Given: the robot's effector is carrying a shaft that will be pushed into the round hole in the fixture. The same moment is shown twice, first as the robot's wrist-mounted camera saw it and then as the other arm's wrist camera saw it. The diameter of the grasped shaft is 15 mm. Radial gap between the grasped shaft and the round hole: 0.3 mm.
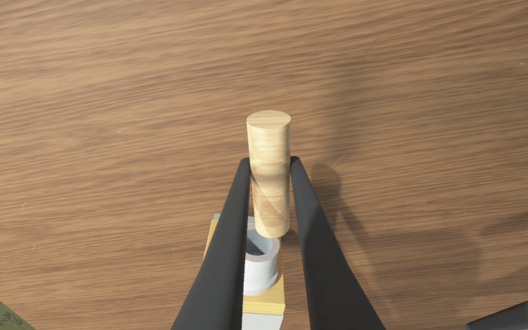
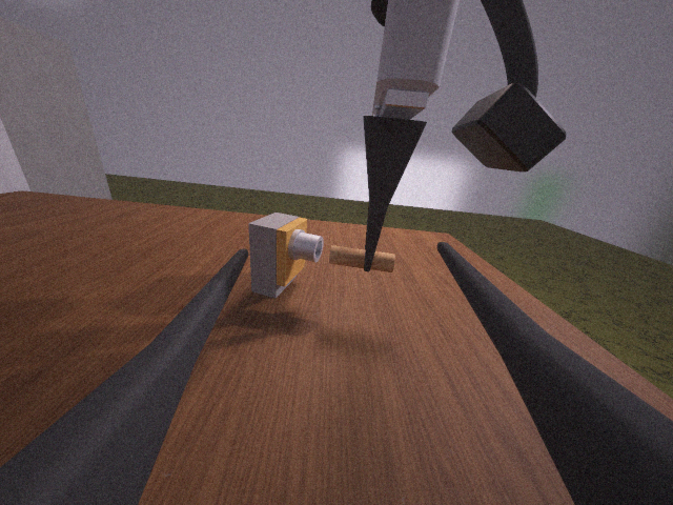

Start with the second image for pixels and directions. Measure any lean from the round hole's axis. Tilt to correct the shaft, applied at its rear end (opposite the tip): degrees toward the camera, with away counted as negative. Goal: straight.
9°
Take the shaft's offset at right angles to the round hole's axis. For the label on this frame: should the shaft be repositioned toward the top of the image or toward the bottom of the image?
Top
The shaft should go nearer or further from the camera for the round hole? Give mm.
Further, 6 mm.
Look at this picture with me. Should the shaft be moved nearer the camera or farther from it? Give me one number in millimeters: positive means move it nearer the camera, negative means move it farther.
-6 mm
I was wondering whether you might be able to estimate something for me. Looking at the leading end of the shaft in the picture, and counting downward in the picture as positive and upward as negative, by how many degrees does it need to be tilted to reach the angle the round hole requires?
-4°
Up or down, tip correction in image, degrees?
Up 4°
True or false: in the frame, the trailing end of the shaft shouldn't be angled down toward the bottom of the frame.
False
